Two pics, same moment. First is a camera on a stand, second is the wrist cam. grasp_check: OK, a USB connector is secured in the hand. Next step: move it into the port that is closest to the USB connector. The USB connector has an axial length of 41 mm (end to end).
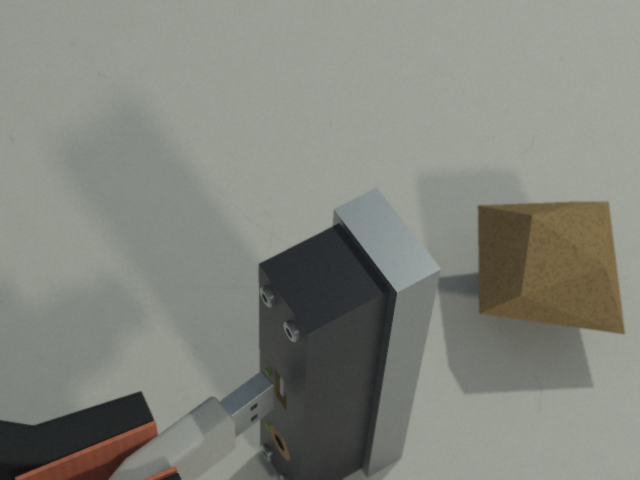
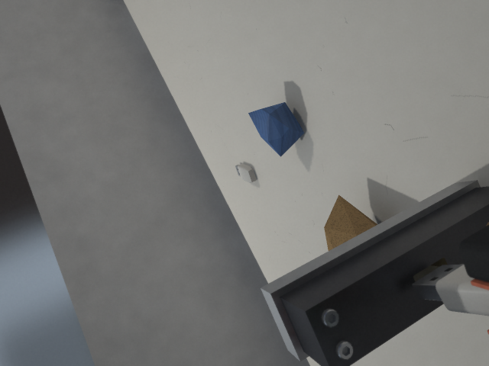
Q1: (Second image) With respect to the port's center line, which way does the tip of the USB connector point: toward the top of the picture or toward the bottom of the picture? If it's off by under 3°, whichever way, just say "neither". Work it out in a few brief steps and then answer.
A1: Tip at (431,281)
10 mm back along its center line: (458,282)
If it were straight, that would be at (460,287)
The difference has a component of 4.9 px toward the top of the picture
At about 4.01 px/mm, that's 4.9 / 4.01 = 1.2 mm
Its back end leans asin(1.2 / 10) = 7° that way, so its tip points toward the bottom of the picture
=> down

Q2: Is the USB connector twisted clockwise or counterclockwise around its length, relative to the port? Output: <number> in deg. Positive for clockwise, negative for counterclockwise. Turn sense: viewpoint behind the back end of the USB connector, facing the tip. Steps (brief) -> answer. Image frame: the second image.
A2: Across its tip, its midline runs from (427,274) to (435,289)
Matched to the port, that would run from (427,274) to (435,289)
So it's rolled about 0°
=> 0

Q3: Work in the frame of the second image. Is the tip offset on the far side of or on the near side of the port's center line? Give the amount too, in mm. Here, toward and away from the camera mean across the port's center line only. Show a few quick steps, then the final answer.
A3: The second image: tip at (431,281), port at (432,274)
The first image: tip at (267,389), port at (280,390)
Let g be the gap along the axis, d the offset away from the second image's camera, and s the offset downward in the second image
s ≈ 2.1 mm
In the second image it looks -0.1 mm out along the axis: 0.67 g + 0.74 d - 0.01 s = -0.1
In the first image it looks 2.5 mm out along the axis: 0.97 g + 0.24 d - 0.05 s = 2.5
Solving: g = 3.5 mm, d = -3.3 mm
=> 3.3 mm to the near side

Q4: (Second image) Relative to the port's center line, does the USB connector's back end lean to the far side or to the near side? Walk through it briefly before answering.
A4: If it were straight, the USB connector would be seen about 42° from end-on
It's seen about 38° from end-on
Its back end leans 42 - 38 = 4° to the near side, so its tip points to the far side
=> near side

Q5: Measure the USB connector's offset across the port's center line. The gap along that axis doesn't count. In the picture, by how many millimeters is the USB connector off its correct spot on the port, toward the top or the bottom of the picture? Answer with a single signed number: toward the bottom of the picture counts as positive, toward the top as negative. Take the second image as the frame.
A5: +2.1 mm
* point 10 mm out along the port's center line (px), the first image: (241,411)
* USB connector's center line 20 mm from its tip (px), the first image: (195,444)
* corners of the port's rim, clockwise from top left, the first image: (275,368), (286,385), (286,411), (274,394)
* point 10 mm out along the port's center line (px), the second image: (460,279)
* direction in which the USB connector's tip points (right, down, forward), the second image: [-0.20, 0.24, 0.95]
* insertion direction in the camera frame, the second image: [-0.26, 0.11, 0.96]
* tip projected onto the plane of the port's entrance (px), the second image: (422,279)
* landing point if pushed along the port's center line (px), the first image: (281,382)

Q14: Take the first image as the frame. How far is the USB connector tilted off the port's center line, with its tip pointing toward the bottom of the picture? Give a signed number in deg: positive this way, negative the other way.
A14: -8

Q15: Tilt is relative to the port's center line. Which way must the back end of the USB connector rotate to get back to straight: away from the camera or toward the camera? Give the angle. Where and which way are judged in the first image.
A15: Away from the camera, 3°

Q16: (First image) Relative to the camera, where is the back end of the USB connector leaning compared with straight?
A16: Toward the camera
